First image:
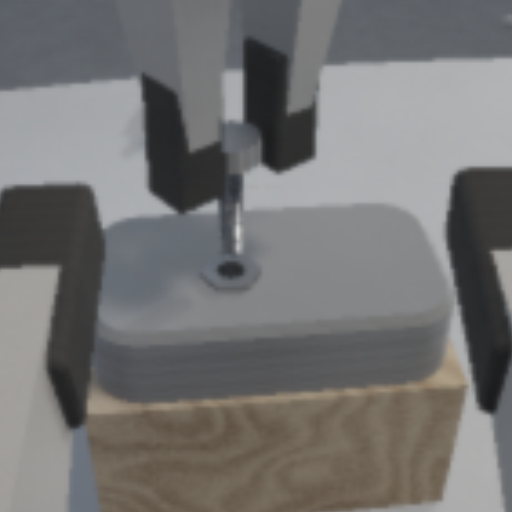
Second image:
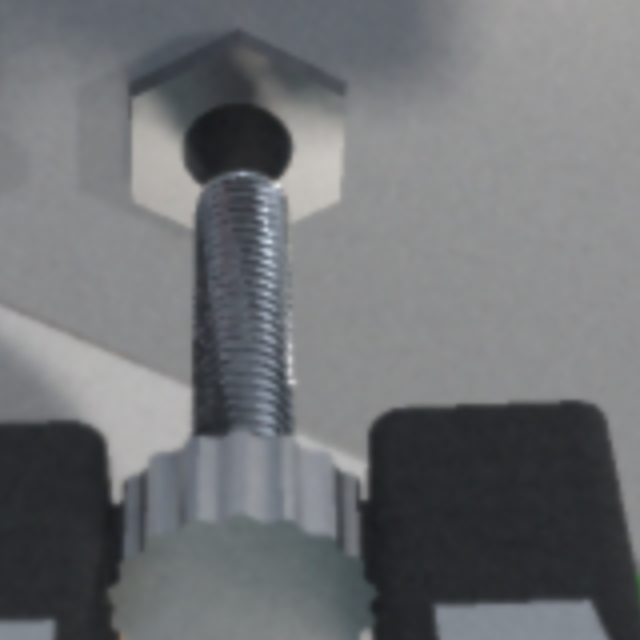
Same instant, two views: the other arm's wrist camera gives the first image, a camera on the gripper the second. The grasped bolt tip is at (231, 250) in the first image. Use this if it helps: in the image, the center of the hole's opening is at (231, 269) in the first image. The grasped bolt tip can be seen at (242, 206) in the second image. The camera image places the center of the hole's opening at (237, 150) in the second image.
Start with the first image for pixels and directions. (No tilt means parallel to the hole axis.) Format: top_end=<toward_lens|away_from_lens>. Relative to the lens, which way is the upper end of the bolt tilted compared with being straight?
top_end=toward_lens
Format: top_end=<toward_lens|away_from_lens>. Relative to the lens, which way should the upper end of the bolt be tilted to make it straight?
top_end=away_from_lens
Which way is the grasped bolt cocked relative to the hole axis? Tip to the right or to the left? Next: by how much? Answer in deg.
0°
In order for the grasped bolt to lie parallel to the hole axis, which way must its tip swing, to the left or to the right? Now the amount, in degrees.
0°
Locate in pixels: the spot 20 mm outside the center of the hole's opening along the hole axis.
(230, 188)
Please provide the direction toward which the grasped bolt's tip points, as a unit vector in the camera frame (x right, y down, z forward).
[-0.01, 0.76, 0.65]
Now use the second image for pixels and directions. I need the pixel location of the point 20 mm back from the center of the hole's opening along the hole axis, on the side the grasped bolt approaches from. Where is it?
(248, 403)
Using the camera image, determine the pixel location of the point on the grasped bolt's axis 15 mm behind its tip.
(242, 408)
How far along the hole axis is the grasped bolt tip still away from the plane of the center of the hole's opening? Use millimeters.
4.8 mm
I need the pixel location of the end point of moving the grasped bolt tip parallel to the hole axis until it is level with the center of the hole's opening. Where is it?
(240, 151)
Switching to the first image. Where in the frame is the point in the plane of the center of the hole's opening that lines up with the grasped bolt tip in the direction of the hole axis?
(231, 269)
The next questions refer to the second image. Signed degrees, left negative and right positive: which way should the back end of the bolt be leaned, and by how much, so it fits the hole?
+2°
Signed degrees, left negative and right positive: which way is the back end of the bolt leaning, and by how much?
-2°
